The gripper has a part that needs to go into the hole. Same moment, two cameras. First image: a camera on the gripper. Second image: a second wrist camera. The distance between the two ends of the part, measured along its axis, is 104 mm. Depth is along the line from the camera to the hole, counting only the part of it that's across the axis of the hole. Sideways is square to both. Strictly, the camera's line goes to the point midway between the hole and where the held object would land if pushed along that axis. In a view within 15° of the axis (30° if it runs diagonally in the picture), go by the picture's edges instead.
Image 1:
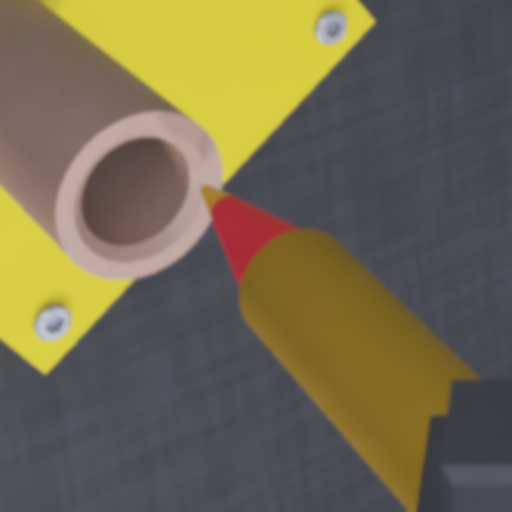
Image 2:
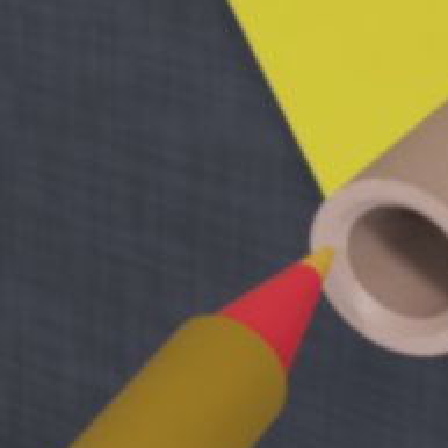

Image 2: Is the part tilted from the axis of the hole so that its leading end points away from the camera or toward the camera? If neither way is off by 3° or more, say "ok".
ok
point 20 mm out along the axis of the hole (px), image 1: [234, 278]
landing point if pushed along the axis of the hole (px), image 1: [196, 182]
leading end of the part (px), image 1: [205, 189]
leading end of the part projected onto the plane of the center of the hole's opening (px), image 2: [339, 241]
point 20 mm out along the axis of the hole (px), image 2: [292, 365]
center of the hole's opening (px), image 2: [397, 267]

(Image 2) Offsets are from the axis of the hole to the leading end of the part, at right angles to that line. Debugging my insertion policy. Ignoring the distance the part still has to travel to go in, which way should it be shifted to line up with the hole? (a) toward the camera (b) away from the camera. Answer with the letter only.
a
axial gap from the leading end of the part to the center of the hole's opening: 2.0 mm
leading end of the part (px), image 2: [329, 250]
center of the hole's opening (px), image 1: [141, 196]
